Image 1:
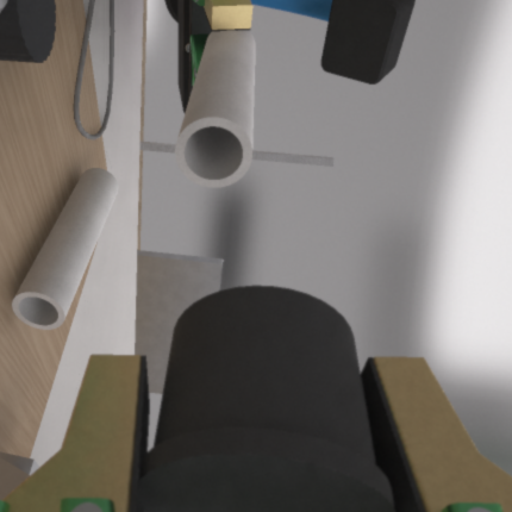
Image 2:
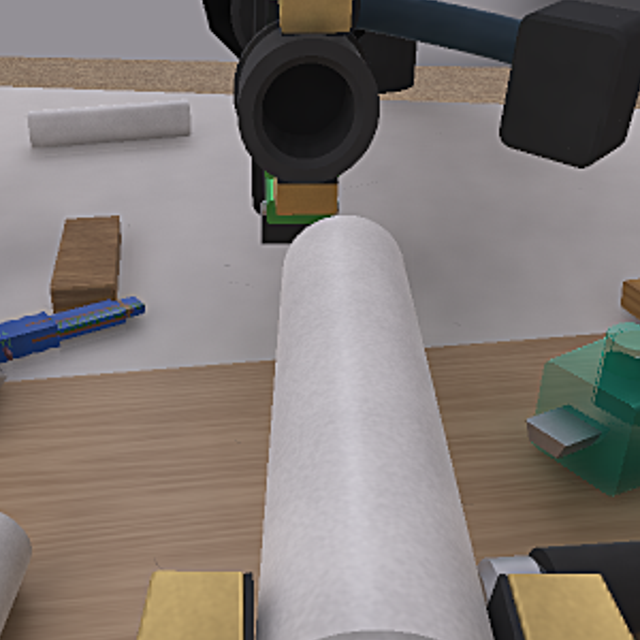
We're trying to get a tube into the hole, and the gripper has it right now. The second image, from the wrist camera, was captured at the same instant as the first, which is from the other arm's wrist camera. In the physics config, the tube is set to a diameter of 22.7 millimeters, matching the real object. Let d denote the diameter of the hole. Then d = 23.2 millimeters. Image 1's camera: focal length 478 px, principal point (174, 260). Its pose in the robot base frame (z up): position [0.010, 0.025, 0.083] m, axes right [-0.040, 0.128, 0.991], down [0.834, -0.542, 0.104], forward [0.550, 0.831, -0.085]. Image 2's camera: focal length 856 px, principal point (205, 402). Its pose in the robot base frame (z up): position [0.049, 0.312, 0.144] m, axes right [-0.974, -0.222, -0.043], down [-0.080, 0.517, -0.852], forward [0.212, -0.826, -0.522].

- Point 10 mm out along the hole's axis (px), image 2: (310, 124)
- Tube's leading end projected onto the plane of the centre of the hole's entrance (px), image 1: (187, 328)

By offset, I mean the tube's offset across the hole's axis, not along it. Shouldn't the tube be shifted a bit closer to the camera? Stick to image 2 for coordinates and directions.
Yes
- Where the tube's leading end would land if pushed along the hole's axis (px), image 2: (318, 172)
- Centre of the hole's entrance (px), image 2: (308, 114)
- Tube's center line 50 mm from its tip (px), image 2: (353, 411)
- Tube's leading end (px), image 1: (213, 154)
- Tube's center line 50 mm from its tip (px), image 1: (223, 91)
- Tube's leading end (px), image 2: (342, 272)
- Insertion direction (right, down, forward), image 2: [0.04, -0.52, 0.85]

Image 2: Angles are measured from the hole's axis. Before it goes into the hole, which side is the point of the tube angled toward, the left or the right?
It's angled toward the right.

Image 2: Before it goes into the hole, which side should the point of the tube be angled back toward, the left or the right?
It should be angled back toward the left.
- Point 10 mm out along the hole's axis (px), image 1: (261, 308)
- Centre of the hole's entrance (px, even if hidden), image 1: (260, 347)
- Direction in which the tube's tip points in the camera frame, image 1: [-0.14, 0.64, -0.76]

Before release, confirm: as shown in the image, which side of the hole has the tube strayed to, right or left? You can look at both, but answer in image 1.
Left

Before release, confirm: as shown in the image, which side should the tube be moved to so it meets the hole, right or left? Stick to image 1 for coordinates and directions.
Right

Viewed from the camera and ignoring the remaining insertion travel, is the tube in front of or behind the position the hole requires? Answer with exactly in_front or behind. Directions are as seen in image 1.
in_front

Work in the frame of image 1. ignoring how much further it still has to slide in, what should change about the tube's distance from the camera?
make it farther
